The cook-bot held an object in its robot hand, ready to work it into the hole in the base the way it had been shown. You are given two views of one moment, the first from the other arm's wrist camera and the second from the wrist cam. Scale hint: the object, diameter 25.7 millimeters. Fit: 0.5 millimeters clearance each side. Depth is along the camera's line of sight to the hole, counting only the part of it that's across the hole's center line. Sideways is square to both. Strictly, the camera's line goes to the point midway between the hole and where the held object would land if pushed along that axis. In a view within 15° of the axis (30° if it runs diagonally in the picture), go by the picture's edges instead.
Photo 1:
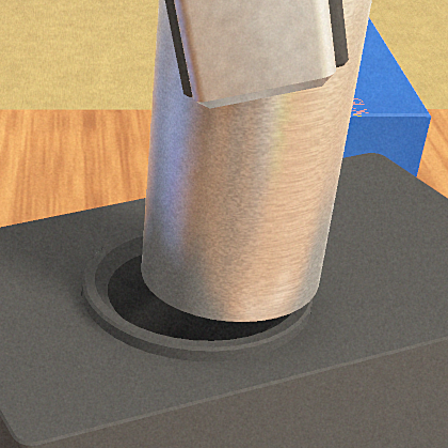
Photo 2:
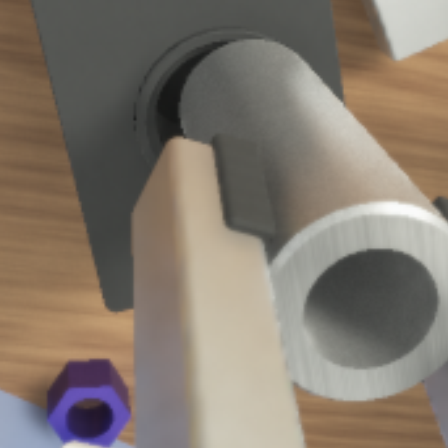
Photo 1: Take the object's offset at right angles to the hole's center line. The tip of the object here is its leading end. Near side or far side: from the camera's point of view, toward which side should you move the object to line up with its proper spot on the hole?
Far side
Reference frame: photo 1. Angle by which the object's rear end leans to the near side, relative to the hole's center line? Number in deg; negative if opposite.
0
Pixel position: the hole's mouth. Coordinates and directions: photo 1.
(196, 281)
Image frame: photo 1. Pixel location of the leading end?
(228, 272)
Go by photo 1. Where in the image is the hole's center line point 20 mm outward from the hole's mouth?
(209, 161)
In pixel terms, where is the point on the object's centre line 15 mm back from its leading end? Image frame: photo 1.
(240, 180)
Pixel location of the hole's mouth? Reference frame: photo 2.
(227, 118)
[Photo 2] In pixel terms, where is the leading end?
(249, 106)
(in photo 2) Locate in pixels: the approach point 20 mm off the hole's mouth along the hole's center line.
(255, 170)
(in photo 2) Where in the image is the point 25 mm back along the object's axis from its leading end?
(290, 175)
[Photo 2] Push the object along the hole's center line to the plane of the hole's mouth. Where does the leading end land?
(244, 99)
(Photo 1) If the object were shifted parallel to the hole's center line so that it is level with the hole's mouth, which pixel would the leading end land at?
(226, 290)
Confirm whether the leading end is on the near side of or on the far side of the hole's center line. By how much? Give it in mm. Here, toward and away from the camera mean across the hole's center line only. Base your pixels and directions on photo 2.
1.7 mm to the near side
